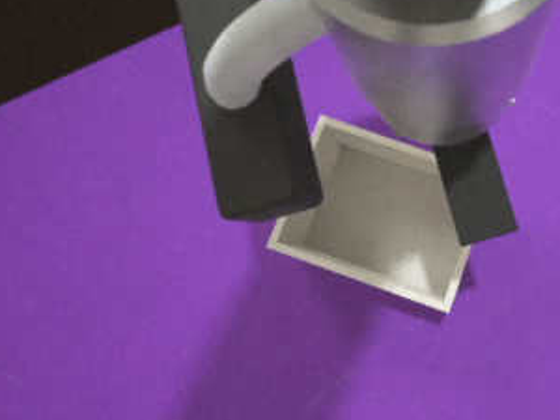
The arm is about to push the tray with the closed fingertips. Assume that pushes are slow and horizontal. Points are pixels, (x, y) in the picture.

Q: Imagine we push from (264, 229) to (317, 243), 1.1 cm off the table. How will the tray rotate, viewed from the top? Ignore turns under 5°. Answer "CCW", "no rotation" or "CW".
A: CCW

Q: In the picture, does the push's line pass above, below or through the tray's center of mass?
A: Below it

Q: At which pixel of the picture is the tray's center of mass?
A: (389, 215)
